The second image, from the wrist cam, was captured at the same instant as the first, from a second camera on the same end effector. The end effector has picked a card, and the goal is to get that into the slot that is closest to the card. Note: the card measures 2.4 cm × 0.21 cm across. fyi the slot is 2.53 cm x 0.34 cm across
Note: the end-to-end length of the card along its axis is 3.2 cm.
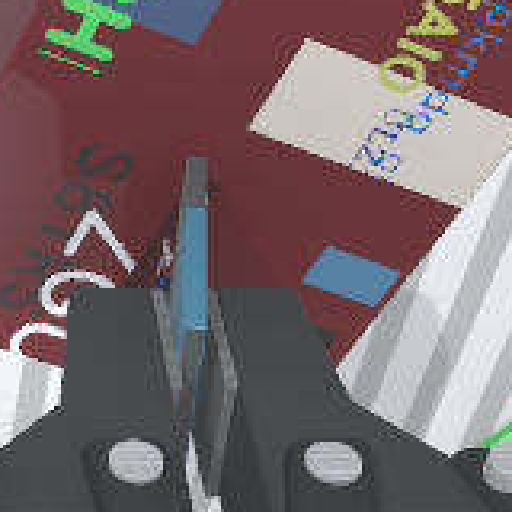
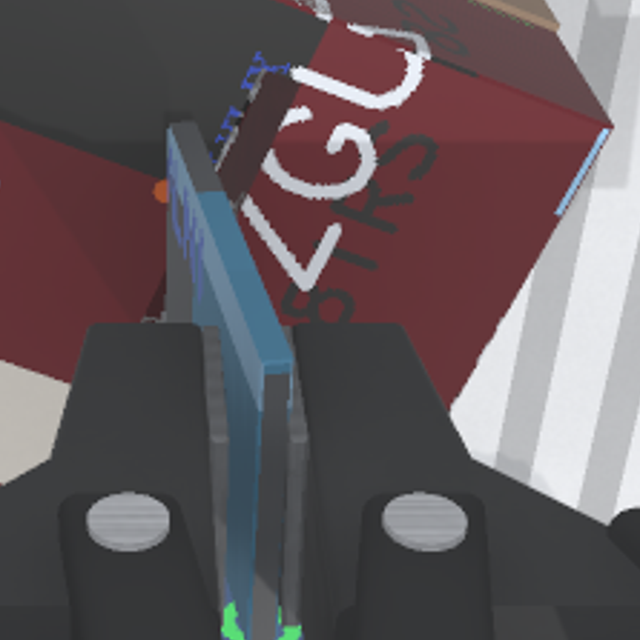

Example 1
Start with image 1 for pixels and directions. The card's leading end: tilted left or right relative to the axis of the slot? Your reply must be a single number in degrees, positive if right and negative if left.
+8

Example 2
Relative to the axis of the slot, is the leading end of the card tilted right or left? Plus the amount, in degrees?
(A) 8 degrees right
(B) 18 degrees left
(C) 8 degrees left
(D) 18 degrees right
A

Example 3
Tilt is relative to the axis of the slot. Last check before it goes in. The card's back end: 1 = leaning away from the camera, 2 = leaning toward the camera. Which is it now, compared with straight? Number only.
2

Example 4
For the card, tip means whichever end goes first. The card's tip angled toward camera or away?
away

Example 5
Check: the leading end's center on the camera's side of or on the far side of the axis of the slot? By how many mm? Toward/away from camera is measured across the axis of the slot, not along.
camera's side, 2 mm

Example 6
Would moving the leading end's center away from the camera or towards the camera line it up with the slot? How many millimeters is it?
away, 2 mm

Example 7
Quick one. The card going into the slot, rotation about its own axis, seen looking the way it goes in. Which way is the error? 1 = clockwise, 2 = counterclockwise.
2

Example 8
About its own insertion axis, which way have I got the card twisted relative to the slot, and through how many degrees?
Counterclockwise, through 22 degrees.
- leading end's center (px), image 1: [184, 248]
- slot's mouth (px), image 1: [151, 264]
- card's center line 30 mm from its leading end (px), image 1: [180, 416]
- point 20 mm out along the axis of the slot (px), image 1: [176, 382]
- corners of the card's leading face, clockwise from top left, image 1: [186, 154], [206, 156], [181, 335], [163, 333]
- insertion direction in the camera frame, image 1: [0.00, -0.62, 0.79]
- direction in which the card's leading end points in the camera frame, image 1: [0.16, -0.55, 0.82]
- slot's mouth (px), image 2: [217, 208]
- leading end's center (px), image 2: [178, 250]
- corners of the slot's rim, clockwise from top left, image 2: [261, 67], [302, 83], [176, 339], [138, 326]
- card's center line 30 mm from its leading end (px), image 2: [262, 491]
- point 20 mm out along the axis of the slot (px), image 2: [229, 336]
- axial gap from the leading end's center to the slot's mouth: 1 mm
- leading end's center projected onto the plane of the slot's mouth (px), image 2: [178, 243]
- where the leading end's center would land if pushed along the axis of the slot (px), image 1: [182, 242]

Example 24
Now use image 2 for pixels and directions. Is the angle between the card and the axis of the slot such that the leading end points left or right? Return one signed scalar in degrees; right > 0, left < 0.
-9

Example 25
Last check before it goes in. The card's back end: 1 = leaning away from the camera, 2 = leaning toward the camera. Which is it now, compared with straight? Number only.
1
